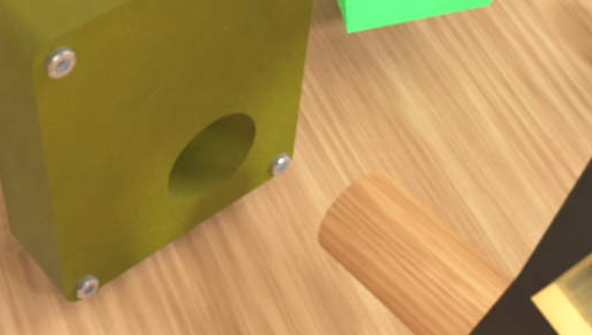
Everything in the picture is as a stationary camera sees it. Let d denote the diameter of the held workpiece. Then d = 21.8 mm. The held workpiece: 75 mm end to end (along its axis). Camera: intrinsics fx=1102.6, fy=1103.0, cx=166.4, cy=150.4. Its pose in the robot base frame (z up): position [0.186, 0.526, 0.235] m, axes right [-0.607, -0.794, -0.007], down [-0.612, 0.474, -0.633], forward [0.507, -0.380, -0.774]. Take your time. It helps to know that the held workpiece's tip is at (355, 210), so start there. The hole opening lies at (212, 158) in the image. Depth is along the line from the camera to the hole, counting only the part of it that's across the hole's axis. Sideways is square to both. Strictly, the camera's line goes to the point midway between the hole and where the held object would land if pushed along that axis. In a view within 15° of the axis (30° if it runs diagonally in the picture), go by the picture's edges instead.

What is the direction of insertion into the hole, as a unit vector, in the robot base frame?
[1.00, 0.00, 0.00]
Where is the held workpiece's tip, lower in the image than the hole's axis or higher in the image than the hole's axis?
higher
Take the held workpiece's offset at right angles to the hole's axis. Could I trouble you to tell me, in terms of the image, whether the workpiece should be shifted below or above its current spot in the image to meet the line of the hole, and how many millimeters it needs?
Below, 13.9 mm
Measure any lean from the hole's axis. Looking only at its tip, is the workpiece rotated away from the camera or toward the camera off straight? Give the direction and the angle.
Away from the camera, 4°
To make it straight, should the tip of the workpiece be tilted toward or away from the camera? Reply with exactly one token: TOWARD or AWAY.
TOWARD
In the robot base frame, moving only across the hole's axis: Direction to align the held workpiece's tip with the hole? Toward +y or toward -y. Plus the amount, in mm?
+y, 11.8 mm
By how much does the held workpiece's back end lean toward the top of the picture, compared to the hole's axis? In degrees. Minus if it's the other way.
1
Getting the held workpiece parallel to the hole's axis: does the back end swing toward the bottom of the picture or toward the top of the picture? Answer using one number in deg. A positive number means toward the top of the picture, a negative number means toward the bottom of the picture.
-1
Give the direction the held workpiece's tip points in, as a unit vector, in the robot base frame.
[1.00, -0.02, -0.07]
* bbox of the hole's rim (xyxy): [167, 113, 255, 202]
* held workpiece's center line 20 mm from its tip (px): (419, 268)
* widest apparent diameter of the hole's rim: 113 px
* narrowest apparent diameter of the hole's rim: 54 px
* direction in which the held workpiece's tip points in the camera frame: [-0.59, -0.58, 0.57]
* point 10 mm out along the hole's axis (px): (239, 184)
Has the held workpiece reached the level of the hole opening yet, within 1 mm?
no
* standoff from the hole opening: 35.5 mm
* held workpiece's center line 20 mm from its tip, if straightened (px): (420, 270)
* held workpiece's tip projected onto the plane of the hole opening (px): (251, 115)
